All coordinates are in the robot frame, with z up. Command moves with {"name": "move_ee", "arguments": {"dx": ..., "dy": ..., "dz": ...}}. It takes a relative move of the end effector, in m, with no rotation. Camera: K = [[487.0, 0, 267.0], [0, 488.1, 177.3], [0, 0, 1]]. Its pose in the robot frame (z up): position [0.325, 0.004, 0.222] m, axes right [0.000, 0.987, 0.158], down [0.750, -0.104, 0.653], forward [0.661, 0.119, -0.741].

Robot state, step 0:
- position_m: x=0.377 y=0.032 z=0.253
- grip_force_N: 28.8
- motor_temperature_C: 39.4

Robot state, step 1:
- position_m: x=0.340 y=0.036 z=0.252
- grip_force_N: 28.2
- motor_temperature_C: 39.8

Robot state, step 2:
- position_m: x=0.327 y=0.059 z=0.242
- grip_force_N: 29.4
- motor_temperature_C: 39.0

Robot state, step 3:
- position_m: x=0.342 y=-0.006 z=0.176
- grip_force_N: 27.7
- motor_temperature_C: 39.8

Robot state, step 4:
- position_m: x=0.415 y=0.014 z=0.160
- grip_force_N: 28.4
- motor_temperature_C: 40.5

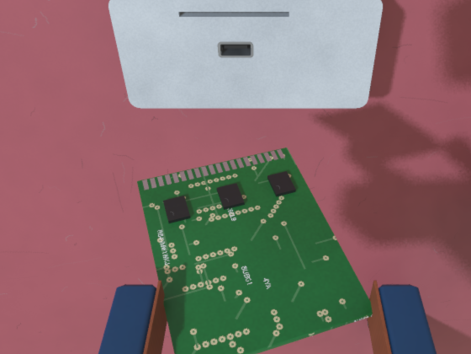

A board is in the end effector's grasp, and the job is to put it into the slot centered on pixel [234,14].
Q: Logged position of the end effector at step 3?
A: x=0.342 y=-0.006 z=0.176
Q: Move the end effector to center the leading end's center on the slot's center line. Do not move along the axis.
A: {"name": "move_ee", "arguments": {"dx": -0.009, "dy": 0.002, "dz": 0.000}}
